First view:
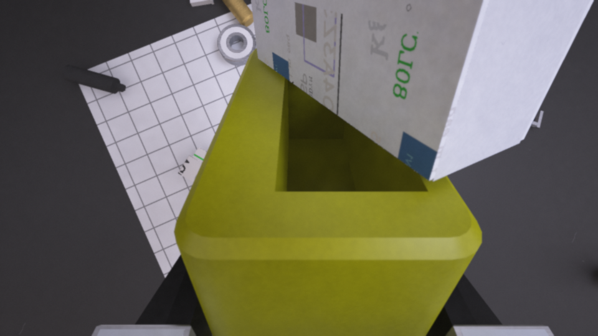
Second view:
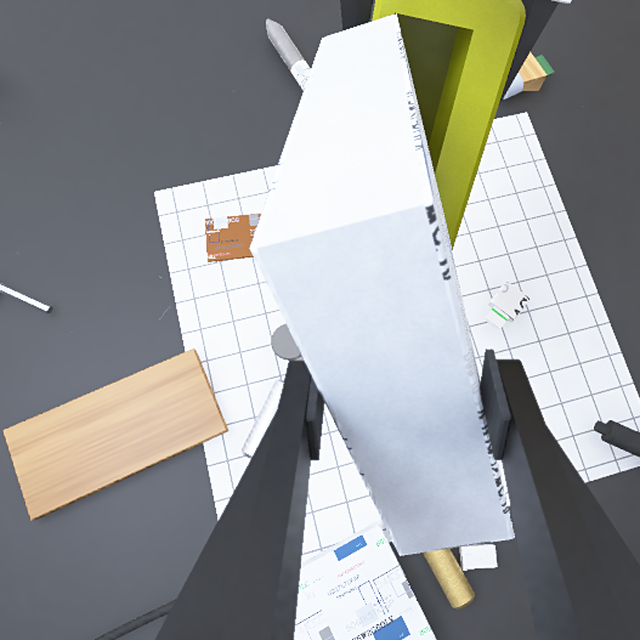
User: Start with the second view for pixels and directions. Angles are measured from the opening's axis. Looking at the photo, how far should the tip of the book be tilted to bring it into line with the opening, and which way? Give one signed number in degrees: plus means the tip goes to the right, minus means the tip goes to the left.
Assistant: 2°
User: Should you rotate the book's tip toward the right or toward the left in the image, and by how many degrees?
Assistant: Toward the right, 2°
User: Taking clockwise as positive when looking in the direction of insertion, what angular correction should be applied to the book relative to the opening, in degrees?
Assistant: 27°
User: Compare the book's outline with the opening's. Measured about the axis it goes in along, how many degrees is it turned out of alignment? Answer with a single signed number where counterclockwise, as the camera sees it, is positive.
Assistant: +27 degrees
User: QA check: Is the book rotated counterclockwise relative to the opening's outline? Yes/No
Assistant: Yes
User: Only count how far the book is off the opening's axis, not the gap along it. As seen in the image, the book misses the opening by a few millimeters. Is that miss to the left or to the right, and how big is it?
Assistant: To the left, 5 mm
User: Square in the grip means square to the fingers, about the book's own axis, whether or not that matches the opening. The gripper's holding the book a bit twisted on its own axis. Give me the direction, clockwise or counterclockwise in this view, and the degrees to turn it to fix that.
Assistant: Clockwise, 16°
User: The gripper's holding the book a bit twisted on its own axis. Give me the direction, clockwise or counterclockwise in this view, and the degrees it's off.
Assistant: Counterclockwise, 16°
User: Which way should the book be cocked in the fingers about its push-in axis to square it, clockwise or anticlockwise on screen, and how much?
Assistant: clockwise, 16°
